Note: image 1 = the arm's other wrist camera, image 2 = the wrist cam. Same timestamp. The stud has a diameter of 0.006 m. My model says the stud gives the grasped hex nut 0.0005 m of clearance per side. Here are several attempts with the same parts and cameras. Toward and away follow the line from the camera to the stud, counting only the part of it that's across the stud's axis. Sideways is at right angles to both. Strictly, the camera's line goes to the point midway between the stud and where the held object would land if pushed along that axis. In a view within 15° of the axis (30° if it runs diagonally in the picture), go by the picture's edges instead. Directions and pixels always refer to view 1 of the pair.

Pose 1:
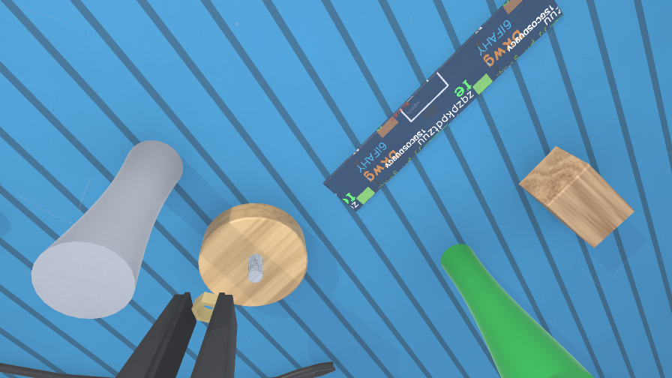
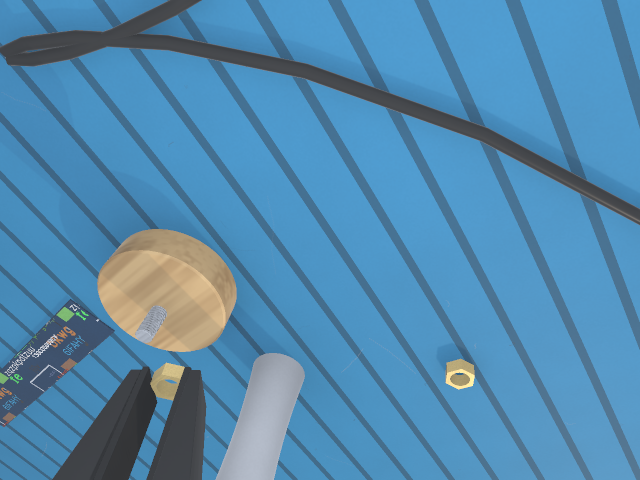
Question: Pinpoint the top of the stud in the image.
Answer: (255, 277)

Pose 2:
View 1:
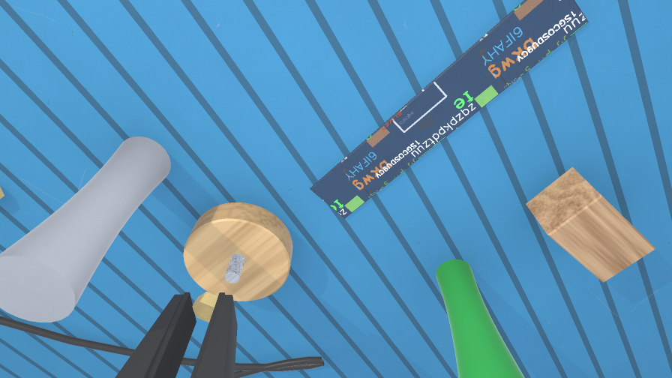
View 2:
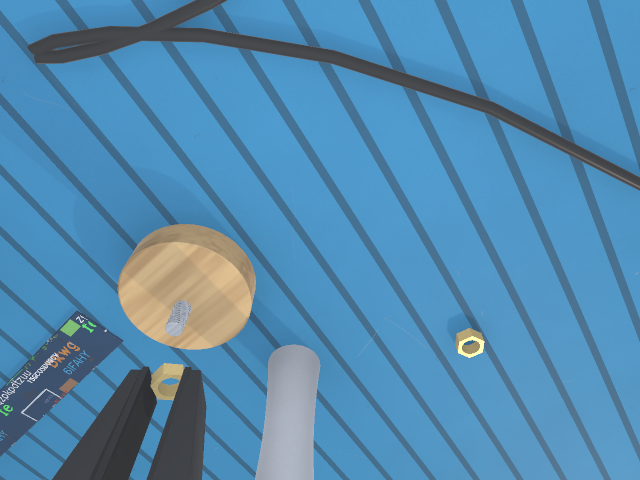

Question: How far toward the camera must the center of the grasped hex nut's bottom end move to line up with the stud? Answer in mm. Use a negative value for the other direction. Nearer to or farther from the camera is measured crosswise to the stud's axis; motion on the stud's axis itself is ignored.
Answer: -2.4

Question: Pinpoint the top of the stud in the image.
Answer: (231, 278)

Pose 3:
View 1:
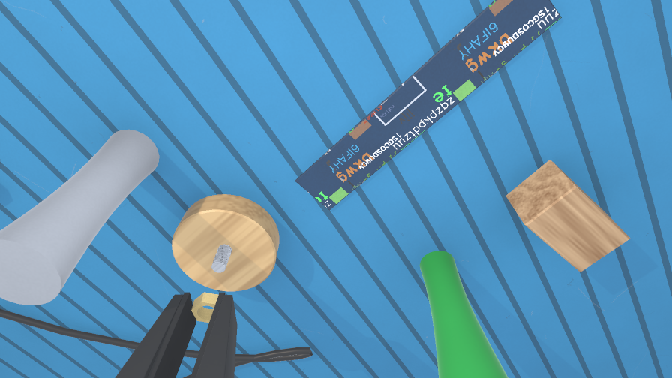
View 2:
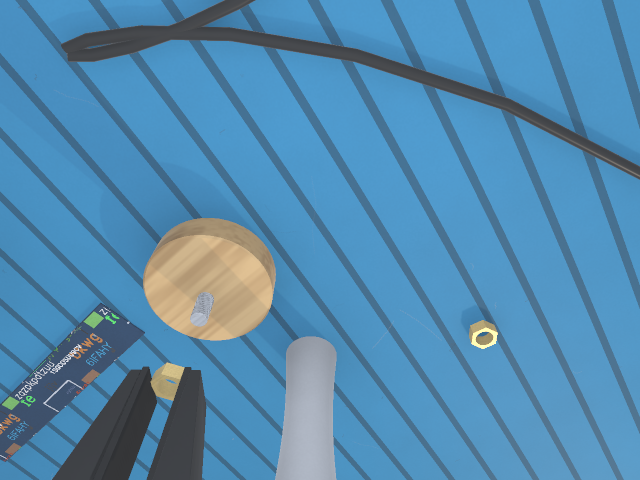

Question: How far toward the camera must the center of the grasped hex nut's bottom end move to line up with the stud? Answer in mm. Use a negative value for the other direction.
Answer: -3.9

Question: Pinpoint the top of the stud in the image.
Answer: (218, 267)

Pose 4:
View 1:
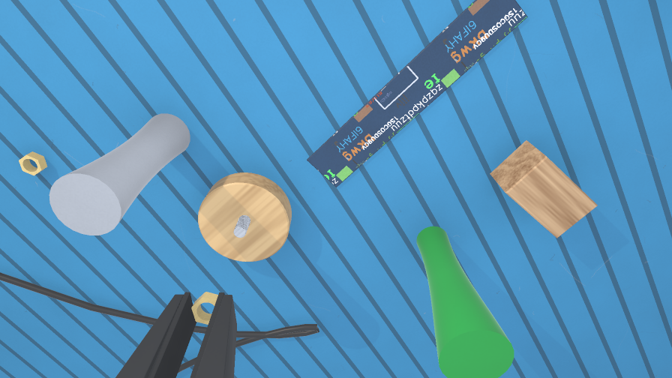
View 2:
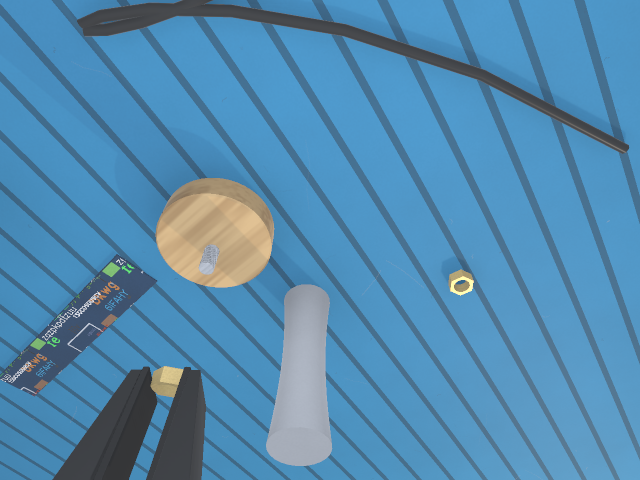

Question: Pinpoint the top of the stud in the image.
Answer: (239, 232)

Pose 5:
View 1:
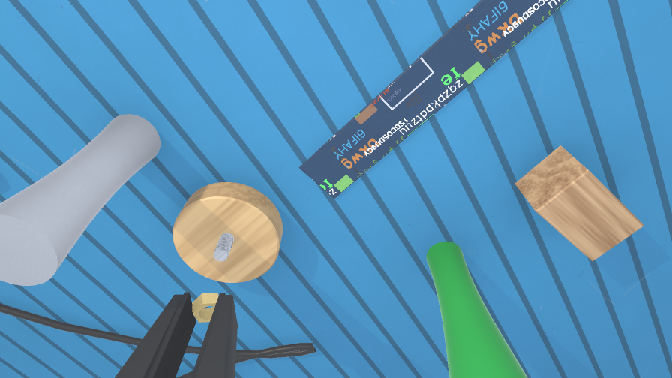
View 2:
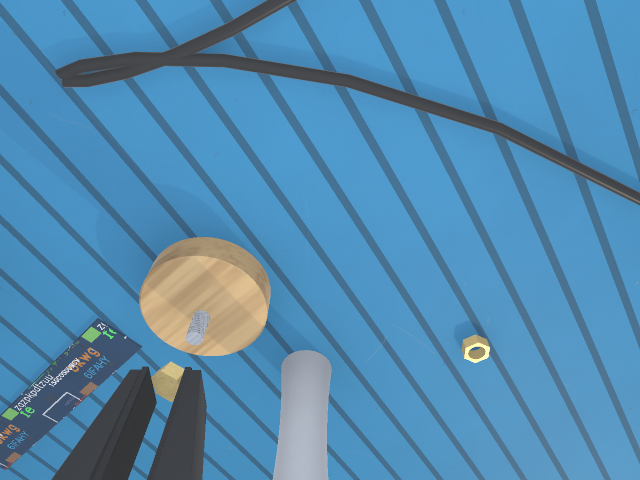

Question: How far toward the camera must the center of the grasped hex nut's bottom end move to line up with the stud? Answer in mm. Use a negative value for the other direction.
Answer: 4.0

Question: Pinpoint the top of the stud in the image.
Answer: (220, 256)

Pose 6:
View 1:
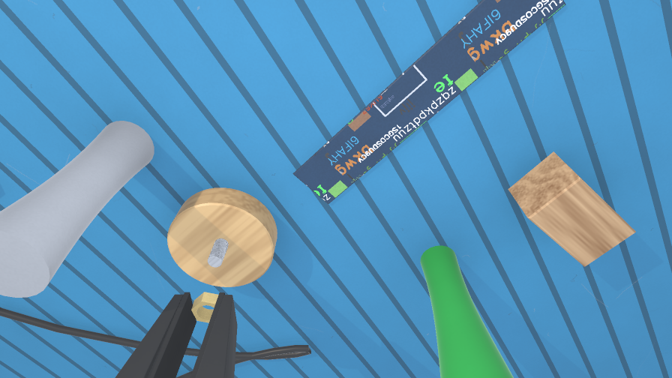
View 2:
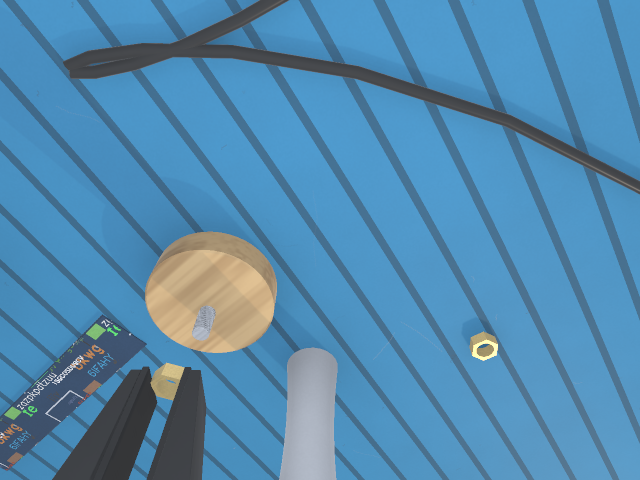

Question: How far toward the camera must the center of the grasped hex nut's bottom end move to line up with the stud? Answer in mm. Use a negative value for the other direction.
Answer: 0.2

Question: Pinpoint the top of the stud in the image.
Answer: (214, 262)
